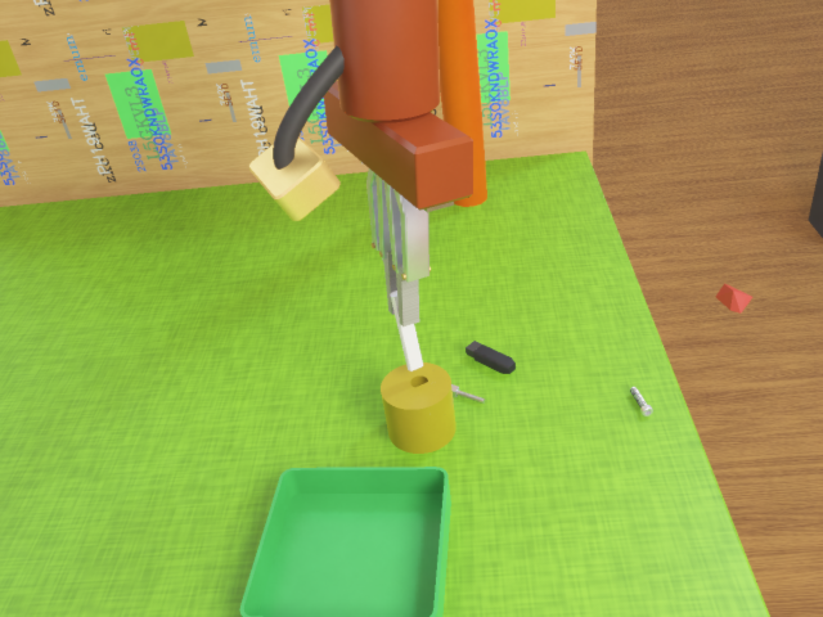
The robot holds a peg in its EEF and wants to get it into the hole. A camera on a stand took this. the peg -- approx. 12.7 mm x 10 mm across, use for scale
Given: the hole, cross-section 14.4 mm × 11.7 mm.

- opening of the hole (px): (419, 381)
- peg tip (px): (415, 366)
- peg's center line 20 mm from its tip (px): (410, 345)
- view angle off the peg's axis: 60°
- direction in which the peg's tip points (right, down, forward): [0.19, 0.87, 0.45]
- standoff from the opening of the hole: 1.30 cm
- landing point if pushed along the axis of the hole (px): (417, 379)
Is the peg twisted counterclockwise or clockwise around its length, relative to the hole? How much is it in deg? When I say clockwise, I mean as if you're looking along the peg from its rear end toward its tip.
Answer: Can't tell exactly from this view: somewhere between 15° clockwise and 15° counterclockwise. A closer look or another angle would help.
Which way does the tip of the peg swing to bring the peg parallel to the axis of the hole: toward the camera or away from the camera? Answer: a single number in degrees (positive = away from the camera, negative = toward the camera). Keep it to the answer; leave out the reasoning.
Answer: 9
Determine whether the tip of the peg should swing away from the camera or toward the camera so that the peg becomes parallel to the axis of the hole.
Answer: away
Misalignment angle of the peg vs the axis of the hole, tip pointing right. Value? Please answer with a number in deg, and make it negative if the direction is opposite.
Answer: 4
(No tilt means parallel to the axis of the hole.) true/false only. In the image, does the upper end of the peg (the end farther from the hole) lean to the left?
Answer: true
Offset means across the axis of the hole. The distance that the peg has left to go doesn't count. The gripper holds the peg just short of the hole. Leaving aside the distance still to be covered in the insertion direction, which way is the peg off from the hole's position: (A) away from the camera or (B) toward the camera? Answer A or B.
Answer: A
